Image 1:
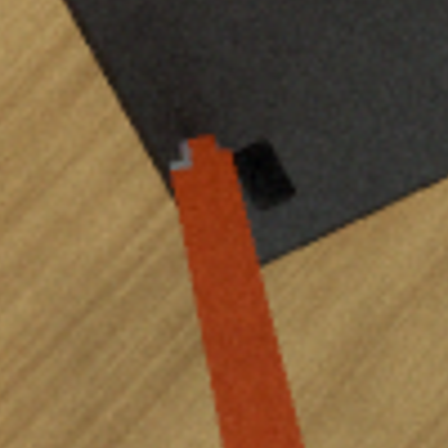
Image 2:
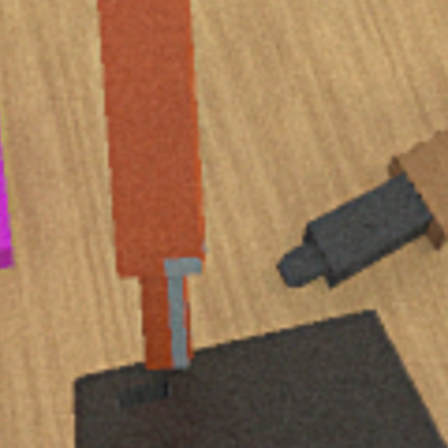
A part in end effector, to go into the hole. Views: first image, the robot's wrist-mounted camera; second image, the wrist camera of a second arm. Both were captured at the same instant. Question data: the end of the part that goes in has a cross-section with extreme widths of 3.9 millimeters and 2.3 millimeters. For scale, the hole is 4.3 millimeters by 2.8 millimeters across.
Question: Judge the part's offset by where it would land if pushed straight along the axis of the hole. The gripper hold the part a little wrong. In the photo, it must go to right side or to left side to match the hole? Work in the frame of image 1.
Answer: Right side

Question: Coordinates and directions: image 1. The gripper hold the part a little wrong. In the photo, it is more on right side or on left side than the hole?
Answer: Left side

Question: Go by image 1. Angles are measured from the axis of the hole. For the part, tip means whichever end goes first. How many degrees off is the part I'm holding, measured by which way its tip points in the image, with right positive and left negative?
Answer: -2°

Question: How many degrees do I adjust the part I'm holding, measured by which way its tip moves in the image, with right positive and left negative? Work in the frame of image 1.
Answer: 2°

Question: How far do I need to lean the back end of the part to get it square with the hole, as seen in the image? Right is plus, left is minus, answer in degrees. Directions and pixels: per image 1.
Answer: -2°

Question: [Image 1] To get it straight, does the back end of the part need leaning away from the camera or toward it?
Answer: Away from the camera

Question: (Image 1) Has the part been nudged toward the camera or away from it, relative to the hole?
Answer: Toward it

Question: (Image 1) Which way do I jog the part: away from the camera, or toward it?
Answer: away

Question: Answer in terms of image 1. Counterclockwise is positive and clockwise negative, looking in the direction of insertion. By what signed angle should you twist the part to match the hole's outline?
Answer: +14°

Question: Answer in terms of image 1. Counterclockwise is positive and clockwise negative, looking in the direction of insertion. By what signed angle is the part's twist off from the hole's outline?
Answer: -14°

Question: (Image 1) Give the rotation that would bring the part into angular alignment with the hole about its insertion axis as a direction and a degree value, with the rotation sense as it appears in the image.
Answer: anticlockwise 14 deg
